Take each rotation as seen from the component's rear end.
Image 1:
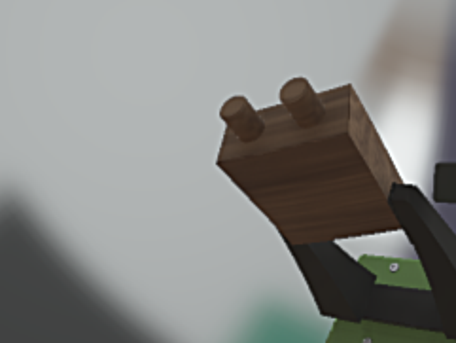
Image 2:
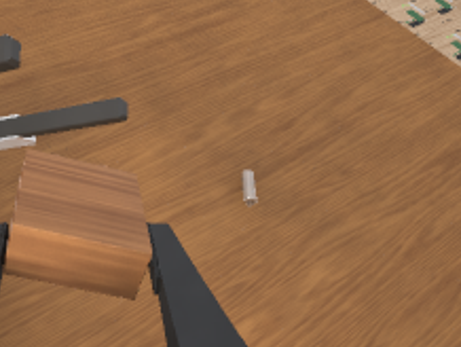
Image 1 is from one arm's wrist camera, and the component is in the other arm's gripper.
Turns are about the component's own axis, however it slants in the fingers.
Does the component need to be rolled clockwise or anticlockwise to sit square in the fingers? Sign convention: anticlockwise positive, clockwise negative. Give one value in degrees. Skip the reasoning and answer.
14
